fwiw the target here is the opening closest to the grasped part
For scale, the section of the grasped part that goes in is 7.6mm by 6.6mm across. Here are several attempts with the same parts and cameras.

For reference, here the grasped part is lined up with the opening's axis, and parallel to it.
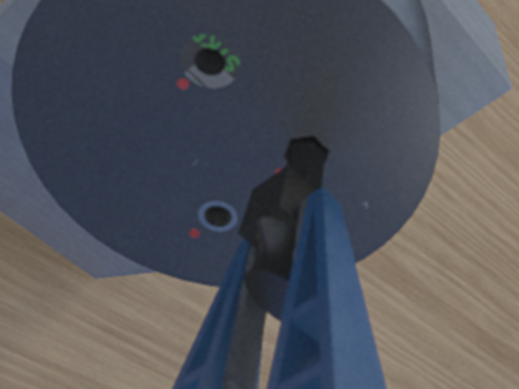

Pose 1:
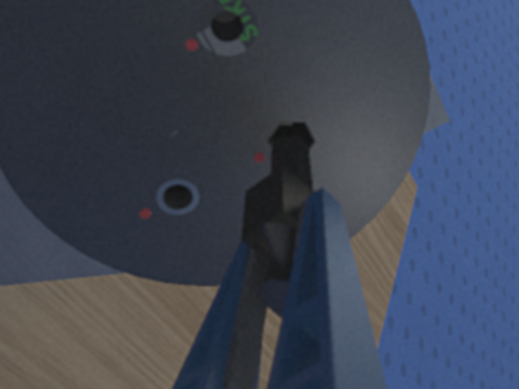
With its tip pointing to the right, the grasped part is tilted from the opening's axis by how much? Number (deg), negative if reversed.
8

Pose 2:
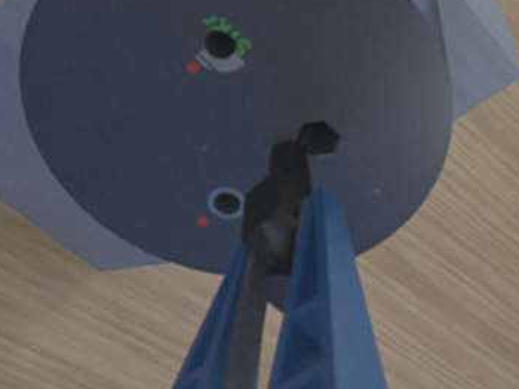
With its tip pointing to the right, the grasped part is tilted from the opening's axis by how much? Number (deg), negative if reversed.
-9
